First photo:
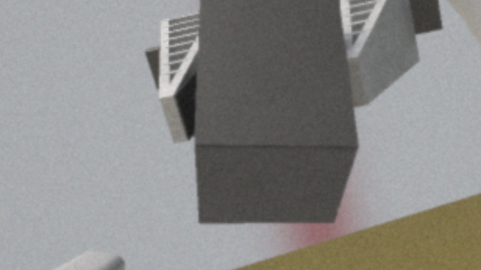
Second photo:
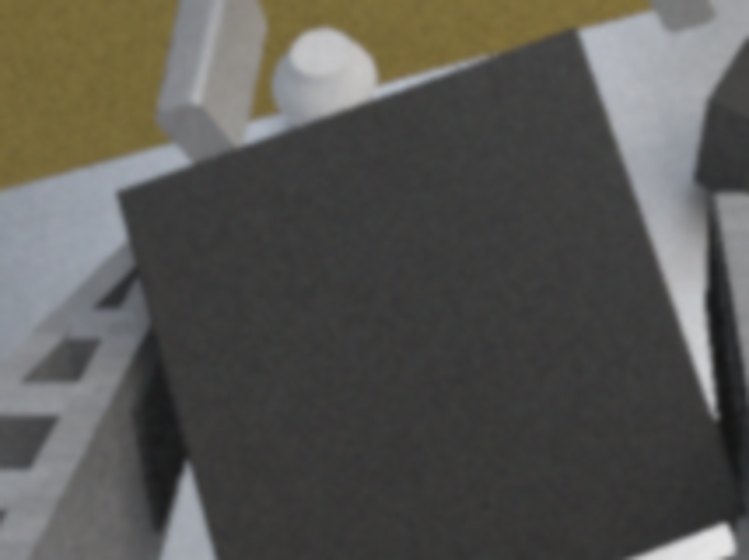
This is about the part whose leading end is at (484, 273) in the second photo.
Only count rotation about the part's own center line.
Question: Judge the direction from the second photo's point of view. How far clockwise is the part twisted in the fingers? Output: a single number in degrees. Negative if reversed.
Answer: -20
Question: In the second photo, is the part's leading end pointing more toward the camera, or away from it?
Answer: away
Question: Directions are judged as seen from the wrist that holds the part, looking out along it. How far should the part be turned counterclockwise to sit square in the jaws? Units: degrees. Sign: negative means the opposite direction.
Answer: -20
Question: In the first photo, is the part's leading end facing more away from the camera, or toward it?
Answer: toward
